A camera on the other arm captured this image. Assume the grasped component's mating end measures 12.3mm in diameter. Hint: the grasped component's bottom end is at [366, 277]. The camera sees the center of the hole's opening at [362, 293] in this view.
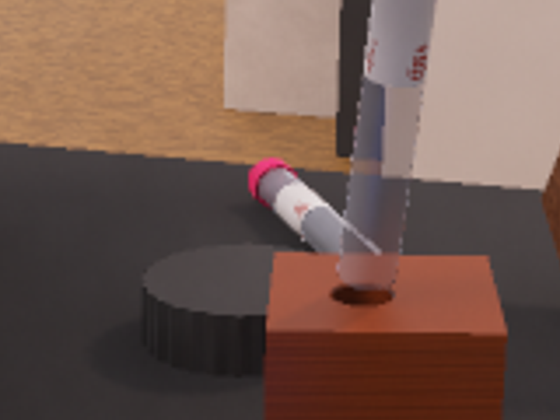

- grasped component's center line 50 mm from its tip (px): [397, 57]
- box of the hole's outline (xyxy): [331, 282, 392, 305]
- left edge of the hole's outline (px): [331, 293]
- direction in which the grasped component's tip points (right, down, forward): [-0.16, 0.91, 0.39]
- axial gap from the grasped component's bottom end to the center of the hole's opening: 3.9 mm
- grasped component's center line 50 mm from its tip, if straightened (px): [376, 43]
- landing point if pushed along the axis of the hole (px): [366, 294]
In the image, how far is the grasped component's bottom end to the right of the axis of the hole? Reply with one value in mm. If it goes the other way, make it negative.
0.8
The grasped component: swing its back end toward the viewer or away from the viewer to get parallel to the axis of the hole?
away
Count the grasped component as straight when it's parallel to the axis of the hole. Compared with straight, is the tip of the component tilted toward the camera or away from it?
The tip is tilted 9° away from the camera.
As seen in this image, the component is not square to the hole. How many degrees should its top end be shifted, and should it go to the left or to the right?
5 degrees, to the left
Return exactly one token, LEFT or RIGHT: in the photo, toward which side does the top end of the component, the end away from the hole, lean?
RIGHT
